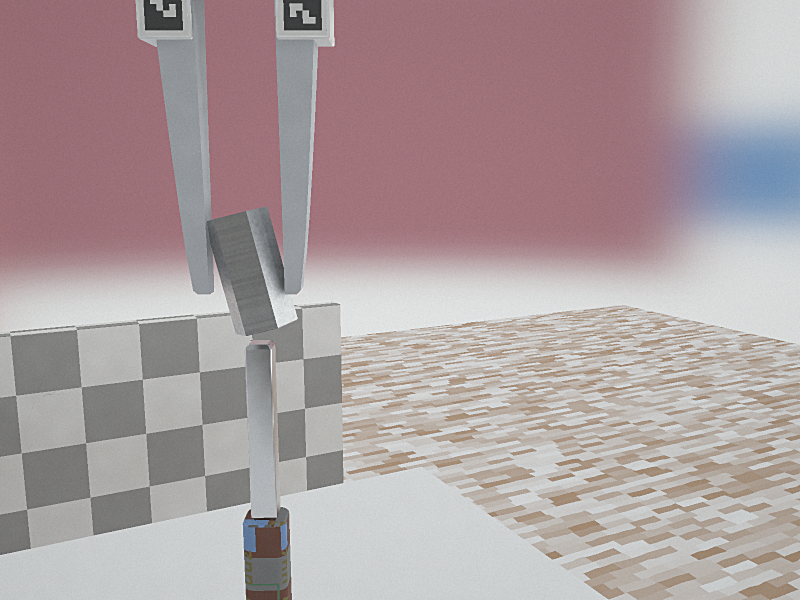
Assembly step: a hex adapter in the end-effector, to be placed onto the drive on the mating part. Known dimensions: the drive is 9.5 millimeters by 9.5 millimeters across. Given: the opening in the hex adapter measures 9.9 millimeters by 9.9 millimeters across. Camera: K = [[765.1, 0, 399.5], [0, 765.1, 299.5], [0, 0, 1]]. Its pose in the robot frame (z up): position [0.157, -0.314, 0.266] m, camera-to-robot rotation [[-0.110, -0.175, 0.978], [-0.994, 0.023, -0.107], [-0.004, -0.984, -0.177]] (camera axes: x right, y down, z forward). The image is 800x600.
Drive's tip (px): (259, 342)
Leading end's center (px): (266, 327)
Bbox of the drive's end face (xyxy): [246, 339, 272, 344]
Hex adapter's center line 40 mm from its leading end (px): (236, 215)
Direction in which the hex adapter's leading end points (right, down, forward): [0.24, 0.96, 0.14]
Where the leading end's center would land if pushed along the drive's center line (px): (267, 344)
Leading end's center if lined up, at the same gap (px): (259, 325)
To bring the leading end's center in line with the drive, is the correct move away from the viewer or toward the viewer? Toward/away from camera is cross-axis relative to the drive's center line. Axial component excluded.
Away
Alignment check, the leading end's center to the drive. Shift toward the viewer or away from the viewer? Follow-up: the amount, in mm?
Away, 4 mm
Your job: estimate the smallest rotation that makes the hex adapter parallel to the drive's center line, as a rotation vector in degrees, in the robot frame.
[13, -3, 0]
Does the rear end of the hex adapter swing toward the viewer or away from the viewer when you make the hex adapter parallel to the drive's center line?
Toward
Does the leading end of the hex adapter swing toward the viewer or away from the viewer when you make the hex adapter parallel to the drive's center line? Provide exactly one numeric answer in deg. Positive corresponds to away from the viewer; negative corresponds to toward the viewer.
4.3
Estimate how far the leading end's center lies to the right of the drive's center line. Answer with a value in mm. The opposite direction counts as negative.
3
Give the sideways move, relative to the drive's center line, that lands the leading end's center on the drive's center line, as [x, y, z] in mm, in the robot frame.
[4.0, 2.9, 0.0]
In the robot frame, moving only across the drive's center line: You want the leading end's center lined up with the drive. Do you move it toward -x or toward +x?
+x
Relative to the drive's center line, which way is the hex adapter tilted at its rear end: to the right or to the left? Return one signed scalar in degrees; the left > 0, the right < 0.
13.1
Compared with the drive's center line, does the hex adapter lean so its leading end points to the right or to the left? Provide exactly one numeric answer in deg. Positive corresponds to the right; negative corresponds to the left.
13.1
